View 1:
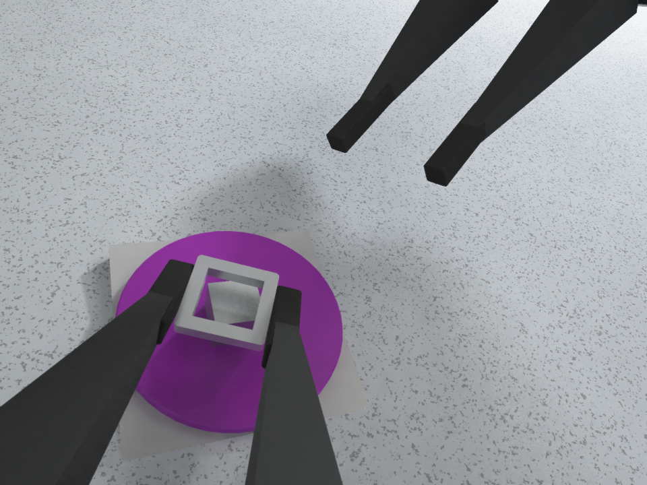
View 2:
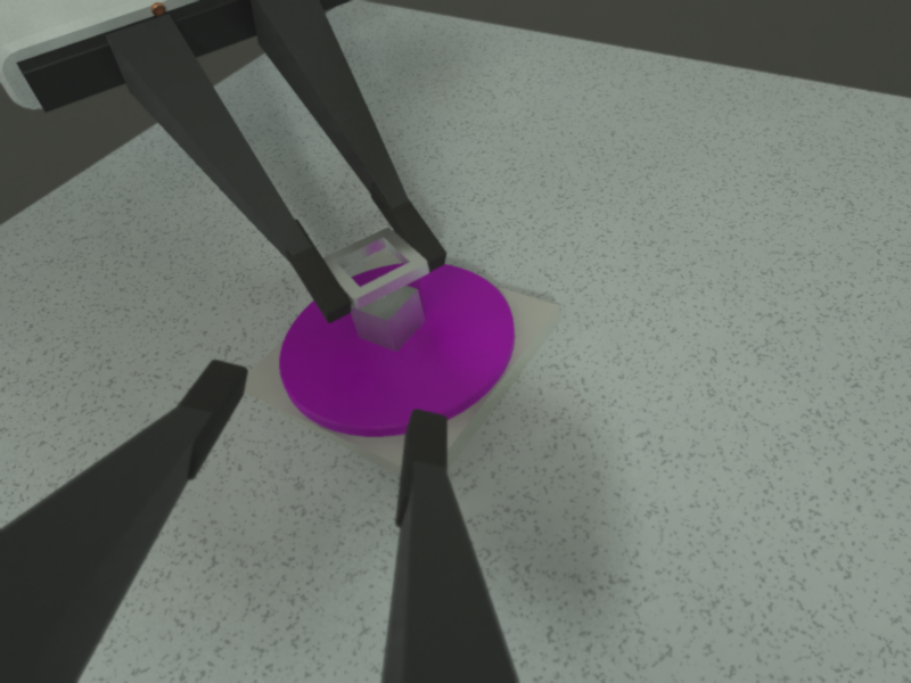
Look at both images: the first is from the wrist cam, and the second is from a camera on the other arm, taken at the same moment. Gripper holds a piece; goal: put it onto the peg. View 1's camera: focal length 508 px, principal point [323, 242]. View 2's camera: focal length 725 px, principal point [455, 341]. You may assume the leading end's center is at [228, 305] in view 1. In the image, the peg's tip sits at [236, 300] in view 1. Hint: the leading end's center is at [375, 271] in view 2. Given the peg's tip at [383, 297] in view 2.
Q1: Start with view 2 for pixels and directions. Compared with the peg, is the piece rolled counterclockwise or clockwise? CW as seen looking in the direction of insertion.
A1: clockwise

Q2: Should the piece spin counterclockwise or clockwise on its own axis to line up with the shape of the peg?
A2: counterclockwise

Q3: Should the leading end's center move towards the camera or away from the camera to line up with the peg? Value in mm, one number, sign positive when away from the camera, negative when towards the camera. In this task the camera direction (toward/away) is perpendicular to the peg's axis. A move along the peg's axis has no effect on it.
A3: -6.6

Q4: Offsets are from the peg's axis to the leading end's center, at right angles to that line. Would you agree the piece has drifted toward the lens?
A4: No
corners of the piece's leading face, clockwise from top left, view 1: [198, 261], [277, 281], [261, 352], [172, 332]
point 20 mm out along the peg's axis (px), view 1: [243, 266]
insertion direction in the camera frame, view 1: [-0.24, 0.62, 0.74]
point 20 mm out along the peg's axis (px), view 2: [369, 249]
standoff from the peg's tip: 6.3 mm
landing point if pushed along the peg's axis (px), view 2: [379, 286]
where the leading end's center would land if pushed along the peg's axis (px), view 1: [226, 315]
